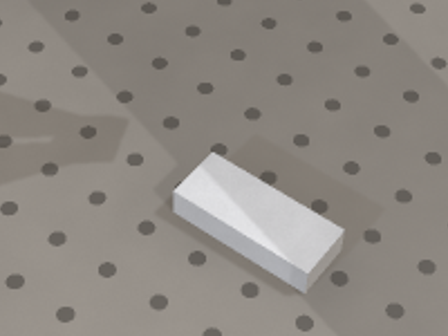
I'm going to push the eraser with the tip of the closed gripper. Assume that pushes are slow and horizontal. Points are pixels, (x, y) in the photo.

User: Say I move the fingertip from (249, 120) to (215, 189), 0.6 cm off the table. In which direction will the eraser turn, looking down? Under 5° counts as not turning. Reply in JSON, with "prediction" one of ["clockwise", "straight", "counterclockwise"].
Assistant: {"prediction": "counterclockwise"}
